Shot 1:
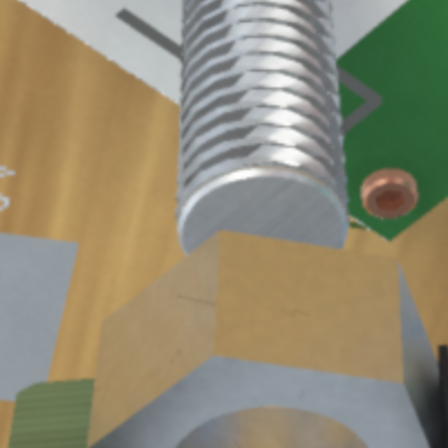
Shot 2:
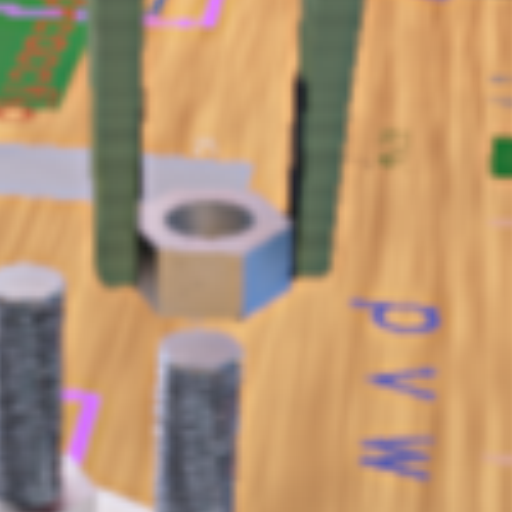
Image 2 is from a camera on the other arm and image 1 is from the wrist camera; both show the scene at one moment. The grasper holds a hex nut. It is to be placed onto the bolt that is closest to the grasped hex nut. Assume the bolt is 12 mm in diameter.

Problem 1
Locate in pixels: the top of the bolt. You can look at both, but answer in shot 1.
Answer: (262, 234)

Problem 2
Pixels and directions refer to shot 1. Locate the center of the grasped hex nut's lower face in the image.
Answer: (274, 344)

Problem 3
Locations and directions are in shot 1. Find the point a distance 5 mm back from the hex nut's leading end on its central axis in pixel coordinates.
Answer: (273, 405)

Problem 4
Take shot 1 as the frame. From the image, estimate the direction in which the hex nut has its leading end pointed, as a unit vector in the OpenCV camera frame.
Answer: [-0.05, -0.61, 0.79]

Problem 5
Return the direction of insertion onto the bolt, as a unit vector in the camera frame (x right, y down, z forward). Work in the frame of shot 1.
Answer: [-0.09, -0.60, 0.79]

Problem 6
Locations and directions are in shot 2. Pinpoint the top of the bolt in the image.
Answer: (201, 347)

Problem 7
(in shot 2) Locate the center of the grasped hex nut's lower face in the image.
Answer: (209, 287)

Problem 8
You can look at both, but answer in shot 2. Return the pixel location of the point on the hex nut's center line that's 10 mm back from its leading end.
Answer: (209, 220)

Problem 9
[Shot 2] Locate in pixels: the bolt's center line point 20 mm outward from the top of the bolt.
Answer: (207, 214)

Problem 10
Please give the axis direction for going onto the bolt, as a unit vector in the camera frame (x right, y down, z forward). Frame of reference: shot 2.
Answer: [-0.07, 0.89, 0.44]

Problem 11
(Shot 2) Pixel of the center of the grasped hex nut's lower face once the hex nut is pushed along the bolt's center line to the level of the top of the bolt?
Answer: (206, 348)

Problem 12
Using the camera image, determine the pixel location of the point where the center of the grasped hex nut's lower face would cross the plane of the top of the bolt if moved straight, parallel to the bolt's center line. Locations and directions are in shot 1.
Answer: (271, 240)

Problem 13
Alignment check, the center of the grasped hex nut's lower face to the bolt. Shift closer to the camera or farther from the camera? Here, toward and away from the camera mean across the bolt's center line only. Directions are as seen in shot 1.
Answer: Closer

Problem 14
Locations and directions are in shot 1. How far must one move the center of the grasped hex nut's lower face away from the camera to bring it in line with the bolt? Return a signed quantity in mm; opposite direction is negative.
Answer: -1

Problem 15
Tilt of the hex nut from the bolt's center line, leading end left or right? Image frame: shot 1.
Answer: Right

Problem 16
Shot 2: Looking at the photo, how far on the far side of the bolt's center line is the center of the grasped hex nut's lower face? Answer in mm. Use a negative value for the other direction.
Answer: -1
